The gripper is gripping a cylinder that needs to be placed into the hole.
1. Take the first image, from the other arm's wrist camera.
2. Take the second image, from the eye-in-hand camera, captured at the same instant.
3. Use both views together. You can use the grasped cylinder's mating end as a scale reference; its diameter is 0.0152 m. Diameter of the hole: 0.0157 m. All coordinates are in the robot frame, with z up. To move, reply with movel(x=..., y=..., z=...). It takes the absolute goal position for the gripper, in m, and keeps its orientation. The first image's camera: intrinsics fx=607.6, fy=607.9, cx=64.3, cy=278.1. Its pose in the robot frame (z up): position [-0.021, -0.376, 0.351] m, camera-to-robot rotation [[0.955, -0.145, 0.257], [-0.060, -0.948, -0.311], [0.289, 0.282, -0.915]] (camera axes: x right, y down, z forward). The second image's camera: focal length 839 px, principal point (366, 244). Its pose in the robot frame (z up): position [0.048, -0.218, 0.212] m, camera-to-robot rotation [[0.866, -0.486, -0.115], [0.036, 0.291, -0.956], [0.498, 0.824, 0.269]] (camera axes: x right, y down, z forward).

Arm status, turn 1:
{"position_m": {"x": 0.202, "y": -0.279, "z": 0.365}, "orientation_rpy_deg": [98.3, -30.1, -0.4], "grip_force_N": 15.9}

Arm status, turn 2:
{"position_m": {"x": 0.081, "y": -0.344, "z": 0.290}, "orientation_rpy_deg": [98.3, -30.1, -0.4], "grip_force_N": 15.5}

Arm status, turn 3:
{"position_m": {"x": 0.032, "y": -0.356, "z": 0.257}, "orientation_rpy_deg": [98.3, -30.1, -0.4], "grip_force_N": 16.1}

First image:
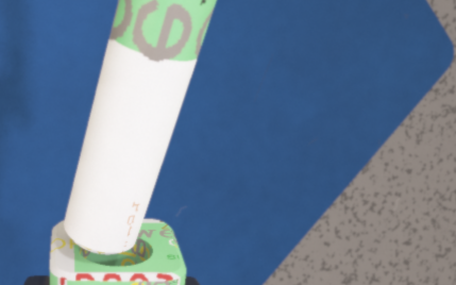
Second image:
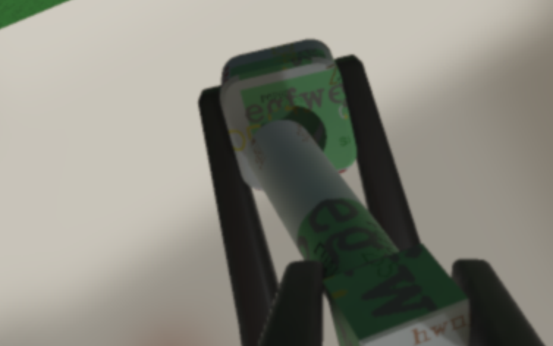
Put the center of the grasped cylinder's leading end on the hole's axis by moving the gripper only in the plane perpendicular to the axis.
movel(x=0.036, y=-0.356, z=0.258)
